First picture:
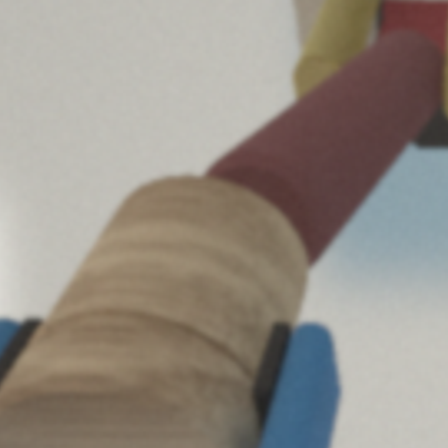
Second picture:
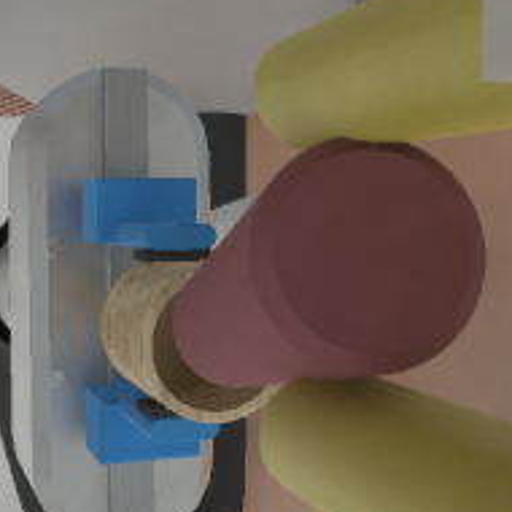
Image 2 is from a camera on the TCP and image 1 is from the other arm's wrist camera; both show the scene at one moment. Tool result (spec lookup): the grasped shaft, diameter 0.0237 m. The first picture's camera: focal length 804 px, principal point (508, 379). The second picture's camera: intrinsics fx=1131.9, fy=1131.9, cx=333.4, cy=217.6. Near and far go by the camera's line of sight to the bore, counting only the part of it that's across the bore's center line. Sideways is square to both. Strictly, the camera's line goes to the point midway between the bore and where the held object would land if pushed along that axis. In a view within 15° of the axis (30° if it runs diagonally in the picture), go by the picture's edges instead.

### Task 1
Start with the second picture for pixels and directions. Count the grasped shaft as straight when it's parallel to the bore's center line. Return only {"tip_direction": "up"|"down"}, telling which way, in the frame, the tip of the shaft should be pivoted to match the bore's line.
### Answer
{"tip_direction": "up"}
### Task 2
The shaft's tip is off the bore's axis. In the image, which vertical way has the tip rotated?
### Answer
Down
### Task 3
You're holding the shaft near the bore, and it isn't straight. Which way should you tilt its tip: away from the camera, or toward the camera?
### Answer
toward
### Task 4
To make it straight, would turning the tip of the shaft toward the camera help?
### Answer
Yes
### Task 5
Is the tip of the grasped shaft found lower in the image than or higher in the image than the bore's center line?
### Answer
Higher
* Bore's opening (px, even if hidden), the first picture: (212, 259)
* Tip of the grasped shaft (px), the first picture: (258, 221)
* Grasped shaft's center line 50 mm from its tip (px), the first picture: (348, 133)
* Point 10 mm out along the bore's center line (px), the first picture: (227, 226)
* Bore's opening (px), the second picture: (218, 344)
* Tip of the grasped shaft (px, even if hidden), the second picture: (235, 323)
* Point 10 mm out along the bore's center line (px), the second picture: (232, 350)
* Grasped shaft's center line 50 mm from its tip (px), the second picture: (279, 300)
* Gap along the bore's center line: 11.2 mm
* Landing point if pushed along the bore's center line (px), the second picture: (219, 318)
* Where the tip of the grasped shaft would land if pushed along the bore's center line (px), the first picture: (243, 259)
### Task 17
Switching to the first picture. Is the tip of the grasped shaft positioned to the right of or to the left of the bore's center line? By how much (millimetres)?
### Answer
Right, 4.3 mm
